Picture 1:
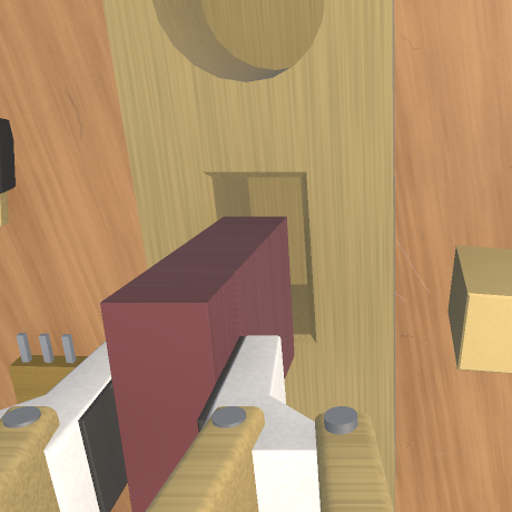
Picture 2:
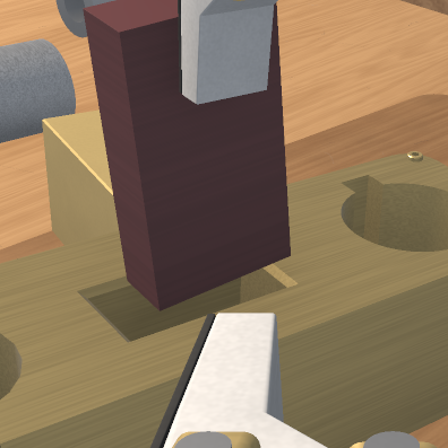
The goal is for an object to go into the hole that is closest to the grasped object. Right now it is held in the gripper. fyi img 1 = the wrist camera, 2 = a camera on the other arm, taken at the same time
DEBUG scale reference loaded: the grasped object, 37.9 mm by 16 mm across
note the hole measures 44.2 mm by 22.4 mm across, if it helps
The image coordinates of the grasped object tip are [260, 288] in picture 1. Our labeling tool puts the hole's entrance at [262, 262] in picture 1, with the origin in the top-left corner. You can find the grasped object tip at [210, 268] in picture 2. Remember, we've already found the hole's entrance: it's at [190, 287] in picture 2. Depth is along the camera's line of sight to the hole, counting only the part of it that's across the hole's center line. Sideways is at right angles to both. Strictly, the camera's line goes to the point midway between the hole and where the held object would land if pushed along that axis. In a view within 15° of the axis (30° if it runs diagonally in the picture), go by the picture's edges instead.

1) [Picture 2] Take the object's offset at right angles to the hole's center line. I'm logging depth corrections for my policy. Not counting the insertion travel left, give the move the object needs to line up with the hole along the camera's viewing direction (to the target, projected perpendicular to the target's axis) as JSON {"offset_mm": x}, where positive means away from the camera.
{"offset_mm": -2.7}

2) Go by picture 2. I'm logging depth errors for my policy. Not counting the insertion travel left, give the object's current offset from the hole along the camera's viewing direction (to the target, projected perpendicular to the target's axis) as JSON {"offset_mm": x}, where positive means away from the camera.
{"offset_mm": 2.7}

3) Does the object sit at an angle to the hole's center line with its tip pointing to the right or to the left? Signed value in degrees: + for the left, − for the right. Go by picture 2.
-5

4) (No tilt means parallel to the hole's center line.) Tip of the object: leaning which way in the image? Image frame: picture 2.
Right

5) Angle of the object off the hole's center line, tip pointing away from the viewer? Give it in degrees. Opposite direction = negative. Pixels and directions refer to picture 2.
3

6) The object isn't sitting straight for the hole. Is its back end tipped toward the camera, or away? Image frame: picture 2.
Toward

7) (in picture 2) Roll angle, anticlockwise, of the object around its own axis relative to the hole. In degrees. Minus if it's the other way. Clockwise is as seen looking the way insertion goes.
0
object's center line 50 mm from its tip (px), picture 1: [205, 364]
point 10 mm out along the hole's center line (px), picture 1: [254, 276]
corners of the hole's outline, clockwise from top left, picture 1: [210, 179], [299, 179], [309, 337], [229, 337]
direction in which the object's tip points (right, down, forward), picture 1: [0.00, -0.32, 0.95]
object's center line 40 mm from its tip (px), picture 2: [195, 127]
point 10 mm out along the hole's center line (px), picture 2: [189, 253]
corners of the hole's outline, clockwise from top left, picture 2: [86, 292], [241, 245], [288, 282], [131, 336]
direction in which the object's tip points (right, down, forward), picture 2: [-0.03, 0.82, 0.57]
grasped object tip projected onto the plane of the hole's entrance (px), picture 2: [210, 281]
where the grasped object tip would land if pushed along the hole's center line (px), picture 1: [263, 282]

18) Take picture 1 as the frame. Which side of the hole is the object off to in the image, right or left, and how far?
Right, 2.7 mm

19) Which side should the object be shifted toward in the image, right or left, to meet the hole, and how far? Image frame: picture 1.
Left, 2.7 mm

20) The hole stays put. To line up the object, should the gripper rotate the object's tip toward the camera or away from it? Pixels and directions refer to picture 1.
Rotate the tip 5° toward the camera.

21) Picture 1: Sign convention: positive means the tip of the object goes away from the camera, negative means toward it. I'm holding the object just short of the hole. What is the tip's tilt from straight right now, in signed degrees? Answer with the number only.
5
